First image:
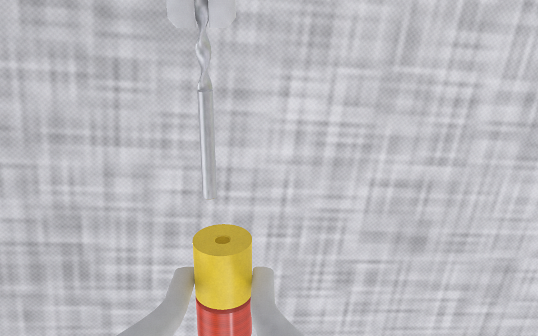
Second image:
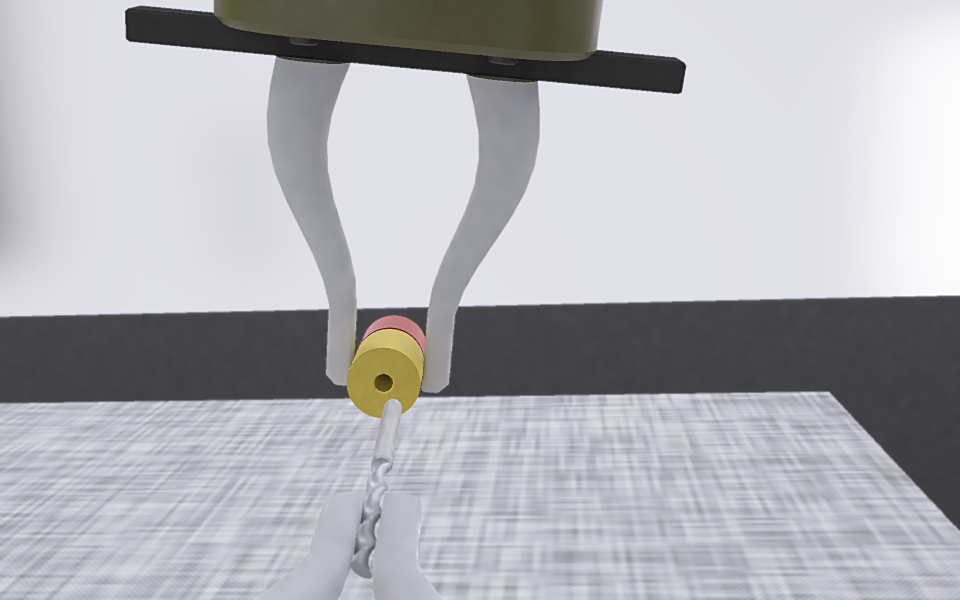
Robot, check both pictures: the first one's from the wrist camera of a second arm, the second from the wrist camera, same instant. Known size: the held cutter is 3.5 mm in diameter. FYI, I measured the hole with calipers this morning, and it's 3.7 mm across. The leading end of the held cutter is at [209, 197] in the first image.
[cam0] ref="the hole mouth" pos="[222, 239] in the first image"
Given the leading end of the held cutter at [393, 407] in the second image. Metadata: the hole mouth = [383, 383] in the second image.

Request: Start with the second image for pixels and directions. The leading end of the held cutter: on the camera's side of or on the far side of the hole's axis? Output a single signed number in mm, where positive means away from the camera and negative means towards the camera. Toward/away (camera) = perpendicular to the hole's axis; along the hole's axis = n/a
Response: 0.5
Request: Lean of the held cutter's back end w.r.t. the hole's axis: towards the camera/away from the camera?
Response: away
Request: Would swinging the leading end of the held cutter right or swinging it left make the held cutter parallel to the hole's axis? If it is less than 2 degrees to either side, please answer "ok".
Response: ok
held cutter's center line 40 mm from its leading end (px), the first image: [202, 29]
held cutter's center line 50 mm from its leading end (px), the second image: [368, 534]
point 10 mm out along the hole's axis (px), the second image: [378, 398]
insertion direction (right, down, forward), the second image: [-0.01, -0.20, 0.98]
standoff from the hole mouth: 11.4 mm
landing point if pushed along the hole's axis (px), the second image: [397, 389]
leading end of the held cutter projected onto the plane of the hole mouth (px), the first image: [211, 237]
